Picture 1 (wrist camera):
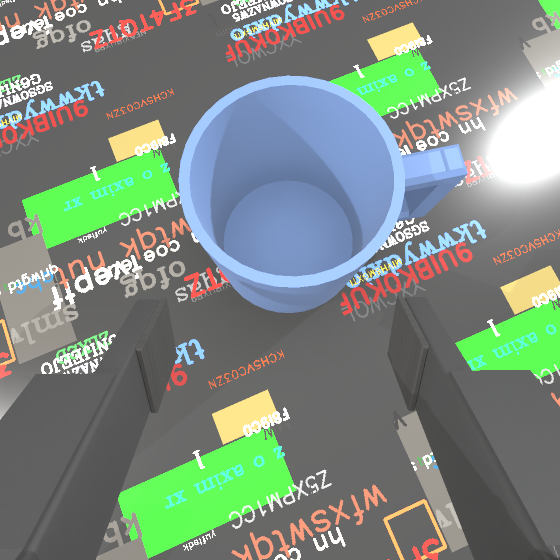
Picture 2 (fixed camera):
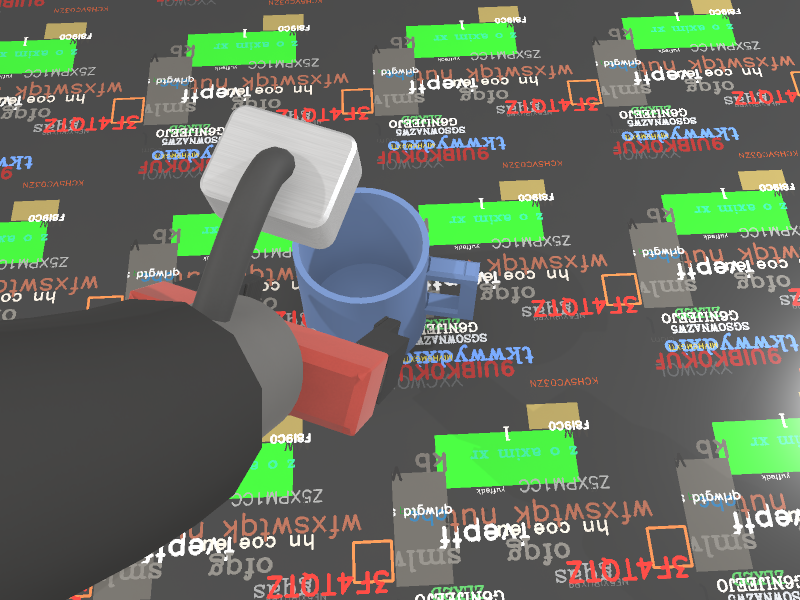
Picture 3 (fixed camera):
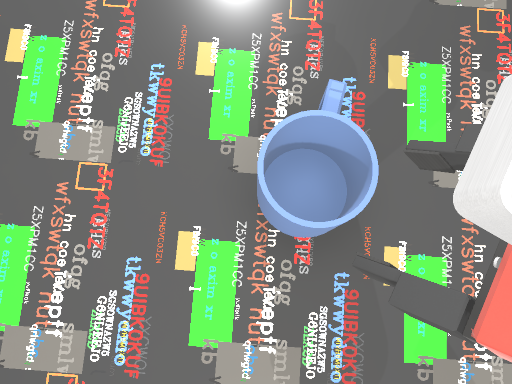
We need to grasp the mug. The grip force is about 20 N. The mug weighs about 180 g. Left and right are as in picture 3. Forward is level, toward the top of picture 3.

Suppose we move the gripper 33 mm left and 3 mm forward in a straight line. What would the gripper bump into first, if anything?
The mug
